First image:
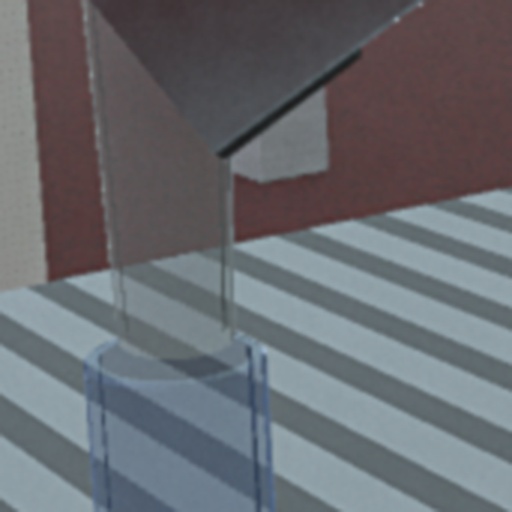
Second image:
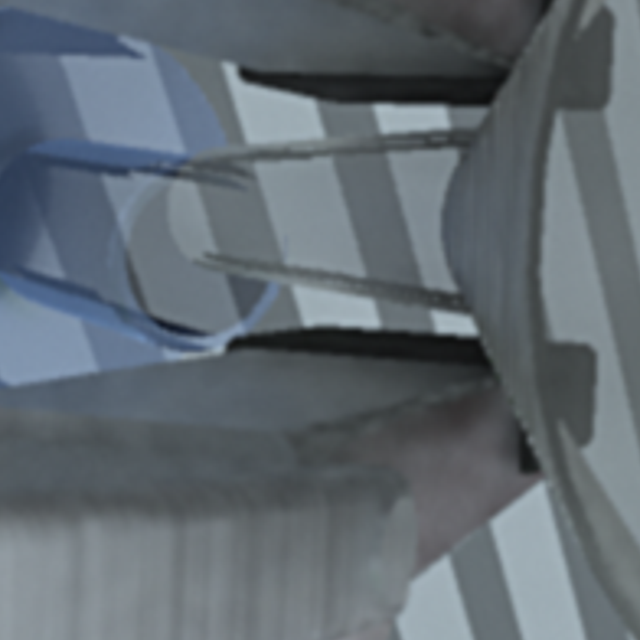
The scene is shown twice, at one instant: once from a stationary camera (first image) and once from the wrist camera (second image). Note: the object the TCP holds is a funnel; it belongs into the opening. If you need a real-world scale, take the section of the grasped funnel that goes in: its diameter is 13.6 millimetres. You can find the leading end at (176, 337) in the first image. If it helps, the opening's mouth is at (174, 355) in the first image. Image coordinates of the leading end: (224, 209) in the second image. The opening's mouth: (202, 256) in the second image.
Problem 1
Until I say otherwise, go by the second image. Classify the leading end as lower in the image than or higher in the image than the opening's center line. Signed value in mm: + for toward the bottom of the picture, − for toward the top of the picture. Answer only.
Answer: -4

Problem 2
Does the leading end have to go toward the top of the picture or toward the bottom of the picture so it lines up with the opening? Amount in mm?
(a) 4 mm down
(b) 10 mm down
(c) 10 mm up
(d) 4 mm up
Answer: a

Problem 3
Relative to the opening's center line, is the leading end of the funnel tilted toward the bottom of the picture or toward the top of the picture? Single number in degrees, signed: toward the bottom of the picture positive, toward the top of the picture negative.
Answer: 4

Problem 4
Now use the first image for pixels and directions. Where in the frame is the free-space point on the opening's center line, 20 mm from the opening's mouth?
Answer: (161, 151)

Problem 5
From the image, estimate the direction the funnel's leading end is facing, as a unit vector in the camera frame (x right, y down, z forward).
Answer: [0.07, 0.97, 0.25]

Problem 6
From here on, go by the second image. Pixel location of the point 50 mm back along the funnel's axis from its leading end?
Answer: (621, 228)

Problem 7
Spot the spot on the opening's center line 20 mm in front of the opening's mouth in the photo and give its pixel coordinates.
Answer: (324, 285)

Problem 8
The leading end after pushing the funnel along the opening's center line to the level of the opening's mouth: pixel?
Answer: (206, 205)

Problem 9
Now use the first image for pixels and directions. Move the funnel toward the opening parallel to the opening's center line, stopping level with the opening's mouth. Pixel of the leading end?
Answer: (178, 370)

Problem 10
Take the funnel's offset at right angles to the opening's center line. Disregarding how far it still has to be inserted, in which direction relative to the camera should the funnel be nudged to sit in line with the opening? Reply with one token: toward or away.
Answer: away

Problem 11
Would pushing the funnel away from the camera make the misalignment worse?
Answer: No
